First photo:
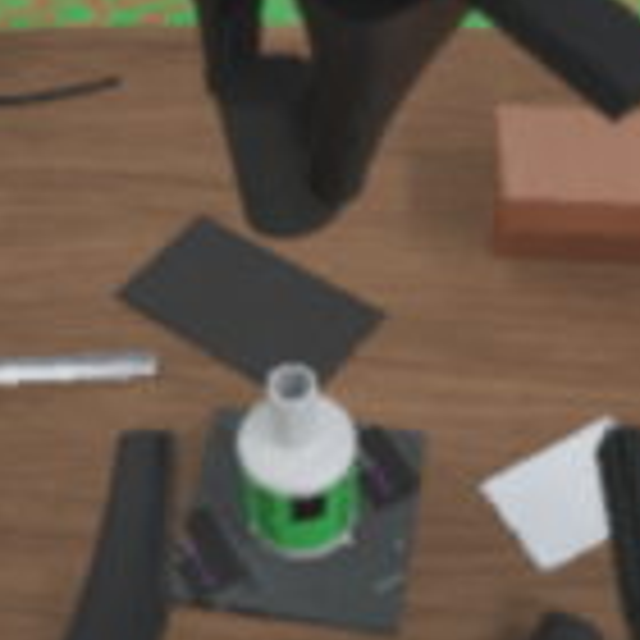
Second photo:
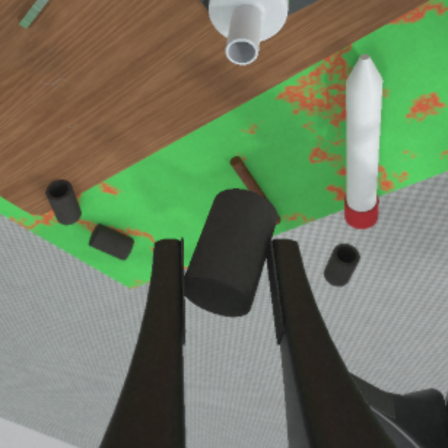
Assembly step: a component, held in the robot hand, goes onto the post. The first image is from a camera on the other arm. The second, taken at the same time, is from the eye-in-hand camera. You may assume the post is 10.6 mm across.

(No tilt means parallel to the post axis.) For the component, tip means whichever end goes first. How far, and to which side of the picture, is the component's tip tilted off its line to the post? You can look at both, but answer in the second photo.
10° to the right
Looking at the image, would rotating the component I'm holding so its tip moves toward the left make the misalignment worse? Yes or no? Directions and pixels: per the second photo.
No
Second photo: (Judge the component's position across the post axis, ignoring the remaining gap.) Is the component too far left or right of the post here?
right
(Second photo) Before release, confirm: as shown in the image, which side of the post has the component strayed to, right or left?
Right
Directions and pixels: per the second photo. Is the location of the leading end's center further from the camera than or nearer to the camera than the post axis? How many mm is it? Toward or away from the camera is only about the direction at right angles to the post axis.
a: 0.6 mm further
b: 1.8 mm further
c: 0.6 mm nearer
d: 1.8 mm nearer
b
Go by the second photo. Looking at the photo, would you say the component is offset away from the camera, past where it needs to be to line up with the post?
Yes
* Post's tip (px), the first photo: [291, 384]
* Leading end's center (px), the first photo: [293, 209]
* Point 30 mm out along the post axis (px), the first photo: [284, 295]
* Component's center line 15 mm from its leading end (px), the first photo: [278, 139]
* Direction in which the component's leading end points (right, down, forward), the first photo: [0.18, 0.71, 0.68]
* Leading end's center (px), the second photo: [245, 209]
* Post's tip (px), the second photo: [241, 52]
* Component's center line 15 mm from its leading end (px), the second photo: [229, 256]
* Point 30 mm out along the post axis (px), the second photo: [232, 118]
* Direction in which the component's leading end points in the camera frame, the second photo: [0.34, -0.75, 0.57]
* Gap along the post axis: 60.6 mm
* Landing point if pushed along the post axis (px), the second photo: [262, 58]
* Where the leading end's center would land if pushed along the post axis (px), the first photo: [306, 407]
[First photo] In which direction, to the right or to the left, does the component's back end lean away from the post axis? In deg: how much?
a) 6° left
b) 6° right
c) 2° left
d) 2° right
a
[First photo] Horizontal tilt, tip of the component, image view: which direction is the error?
Right
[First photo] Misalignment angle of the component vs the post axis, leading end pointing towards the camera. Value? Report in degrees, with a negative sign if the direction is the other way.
8
